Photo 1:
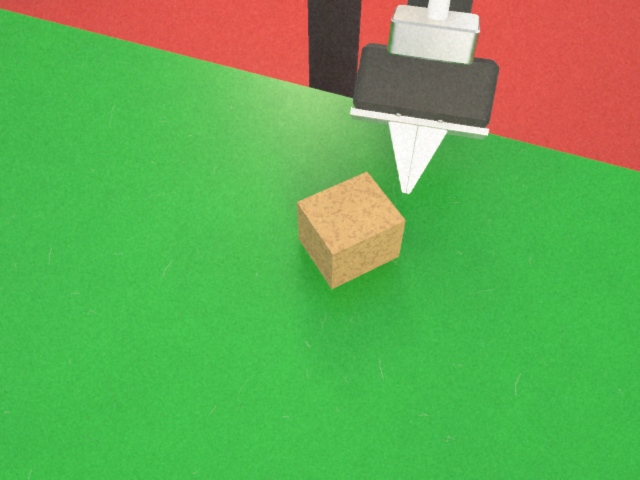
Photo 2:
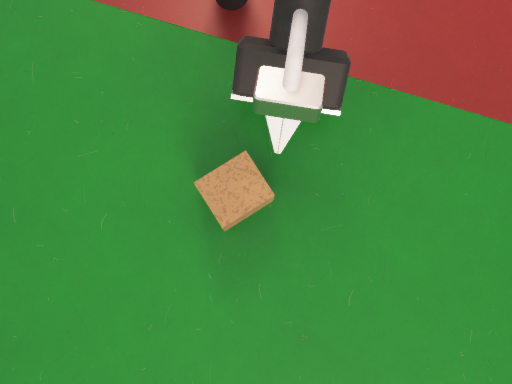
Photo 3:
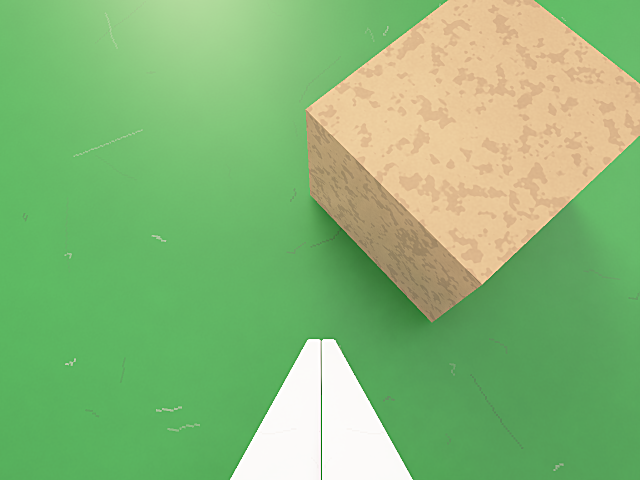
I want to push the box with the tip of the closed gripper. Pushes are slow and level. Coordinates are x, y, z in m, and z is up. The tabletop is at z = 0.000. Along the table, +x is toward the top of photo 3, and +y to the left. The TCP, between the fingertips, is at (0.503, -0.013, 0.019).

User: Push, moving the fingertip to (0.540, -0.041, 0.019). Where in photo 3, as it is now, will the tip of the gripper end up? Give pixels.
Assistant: (421, 216)

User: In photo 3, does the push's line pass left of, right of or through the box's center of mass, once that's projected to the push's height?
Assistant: Through it

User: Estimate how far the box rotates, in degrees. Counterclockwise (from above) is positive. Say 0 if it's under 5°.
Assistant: 0
